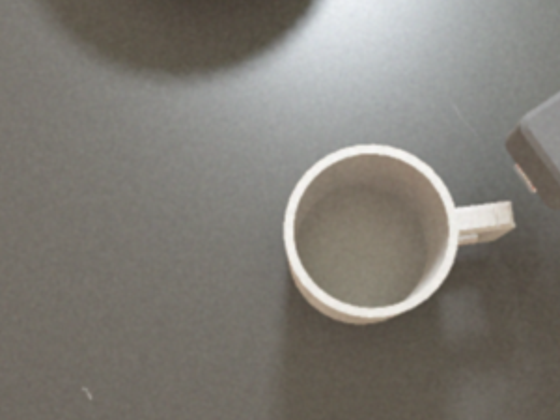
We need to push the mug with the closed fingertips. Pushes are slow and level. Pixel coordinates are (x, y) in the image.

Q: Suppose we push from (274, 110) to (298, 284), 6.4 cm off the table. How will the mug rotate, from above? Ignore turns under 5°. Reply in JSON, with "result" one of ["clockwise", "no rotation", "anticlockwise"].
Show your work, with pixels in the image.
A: In the image, it goes mostly down.
The center of mass is at (377, 241). Projected to the push's height, it's at (381, 233).
The push's line passes left of the center of mass.
Pushing down, left of the center of mass, turns it counterclockwise.
Answer: {"result": "anticlockwise"}
